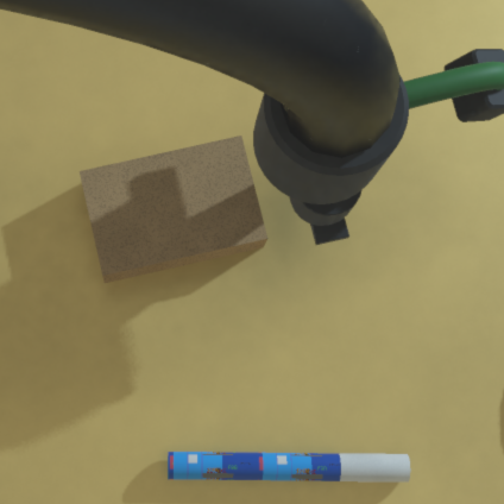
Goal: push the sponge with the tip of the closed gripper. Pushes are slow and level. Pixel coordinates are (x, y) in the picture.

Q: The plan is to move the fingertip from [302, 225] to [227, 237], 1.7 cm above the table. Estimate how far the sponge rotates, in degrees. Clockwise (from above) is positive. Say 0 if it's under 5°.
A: 10
